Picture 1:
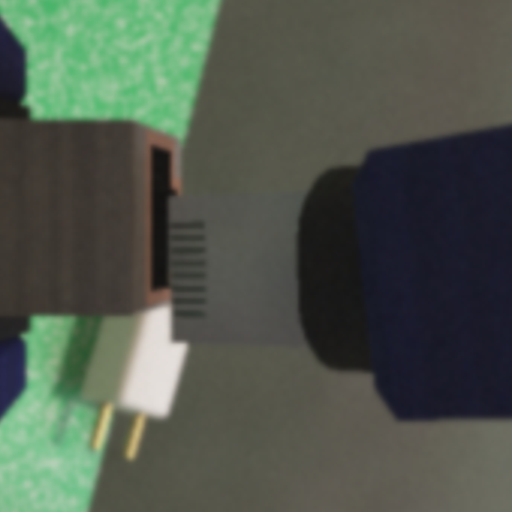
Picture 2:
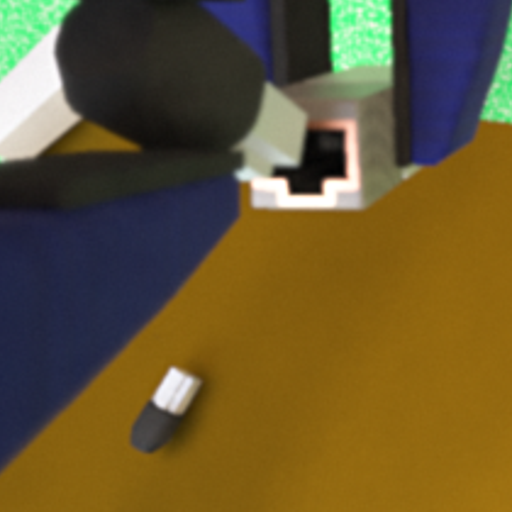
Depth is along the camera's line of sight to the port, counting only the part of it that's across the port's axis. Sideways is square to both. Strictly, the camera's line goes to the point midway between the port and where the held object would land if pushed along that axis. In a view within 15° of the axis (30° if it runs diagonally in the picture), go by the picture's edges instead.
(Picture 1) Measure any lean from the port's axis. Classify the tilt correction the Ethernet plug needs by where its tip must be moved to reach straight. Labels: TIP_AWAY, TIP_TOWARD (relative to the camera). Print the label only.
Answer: TIP_TOWARD

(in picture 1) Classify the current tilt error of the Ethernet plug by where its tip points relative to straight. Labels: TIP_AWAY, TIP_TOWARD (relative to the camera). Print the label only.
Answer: TIP_AWAY

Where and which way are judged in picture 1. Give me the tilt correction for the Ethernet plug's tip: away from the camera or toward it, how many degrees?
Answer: Toward the camera, 29°

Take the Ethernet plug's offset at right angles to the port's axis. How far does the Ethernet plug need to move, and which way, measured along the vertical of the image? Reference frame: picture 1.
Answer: 4.1 mm toward the top

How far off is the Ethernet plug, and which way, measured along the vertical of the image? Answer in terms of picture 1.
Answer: 4.1 mm toward the bottom

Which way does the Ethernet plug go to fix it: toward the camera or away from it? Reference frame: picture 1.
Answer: Away from the camera, 2.7 mm.

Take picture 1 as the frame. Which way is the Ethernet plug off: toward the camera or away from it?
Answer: Toward the camera, 2.7 mm.

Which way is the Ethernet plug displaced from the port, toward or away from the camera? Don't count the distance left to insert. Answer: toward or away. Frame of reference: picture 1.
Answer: toward
